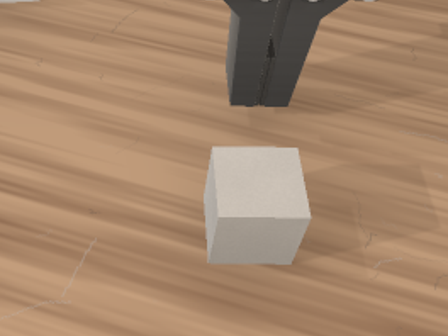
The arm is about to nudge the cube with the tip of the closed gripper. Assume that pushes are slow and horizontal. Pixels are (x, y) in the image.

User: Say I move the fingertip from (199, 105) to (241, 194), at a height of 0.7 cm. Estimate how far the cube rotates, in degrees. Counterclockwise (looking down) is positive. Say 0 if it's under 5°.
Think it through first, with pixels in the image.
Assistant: In the image, it goes mostly down.
The center of mass is at (252, 206). Projected to the push's height, it's at (249, 216).
The push's line passes through the center of mass.
Pushing down, through the center of mass, slides it with almost no turn.
Answer: 0
